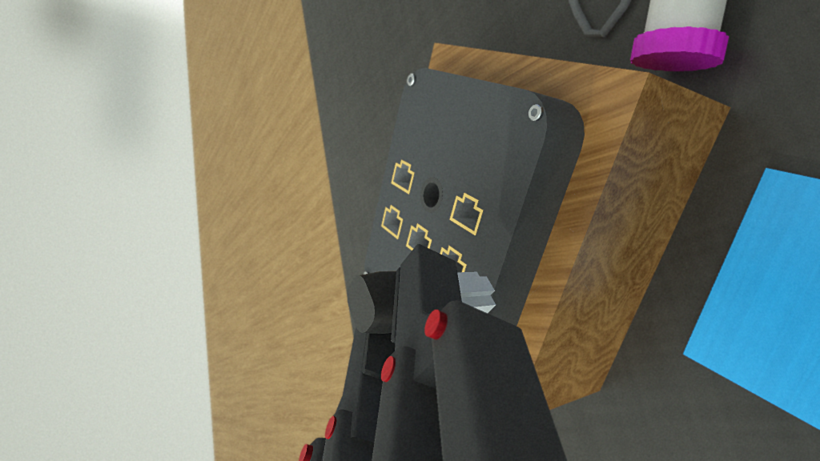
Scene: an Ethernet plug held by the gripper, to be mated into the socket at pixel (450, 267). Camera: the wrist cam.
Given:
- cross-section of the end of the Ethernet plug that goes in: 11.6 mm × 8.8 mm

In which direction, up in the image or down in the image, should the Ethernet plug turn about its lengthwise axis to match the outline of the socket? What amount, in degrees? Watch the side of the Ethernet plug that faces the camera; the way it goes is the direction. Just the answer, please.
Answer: up, 25 degrees
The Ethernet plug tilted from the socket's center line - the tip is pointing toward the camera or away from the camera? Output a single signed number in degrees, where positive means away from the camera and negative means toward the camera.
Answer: 1
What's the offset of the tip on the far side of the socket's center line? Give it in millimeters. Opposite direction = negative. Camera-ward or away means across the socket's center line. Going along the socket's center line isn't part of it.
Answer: -24
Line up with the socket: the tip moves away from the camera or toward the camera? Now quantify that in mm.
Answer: away, 24 mm
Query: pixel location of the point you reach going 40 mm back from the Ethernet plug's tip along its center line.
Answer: (361, 303)
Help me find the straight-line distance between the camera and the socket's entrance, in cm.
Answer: 15.7 cm
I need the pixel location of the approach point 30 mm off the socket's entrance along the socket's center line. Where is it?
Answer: (377, 271)
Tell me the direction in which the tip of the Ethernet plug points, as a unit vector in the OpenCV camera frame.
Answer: [0.80, 0.03, 0.60]
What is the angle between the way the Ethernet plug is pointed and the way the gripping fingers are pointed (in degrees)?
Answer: 62 degrees
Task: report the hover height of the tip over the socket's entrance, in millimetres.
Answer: 10 mm
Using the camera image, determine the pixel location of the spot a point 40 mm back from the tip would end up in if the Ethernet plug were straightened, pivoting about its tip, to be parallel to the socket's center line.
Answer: (360, 308)
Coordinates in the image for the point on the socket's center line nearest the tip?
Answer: (427, 268)
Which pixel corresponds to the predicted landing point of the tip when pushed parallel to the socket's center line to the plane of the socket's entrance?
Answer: (504, 291)
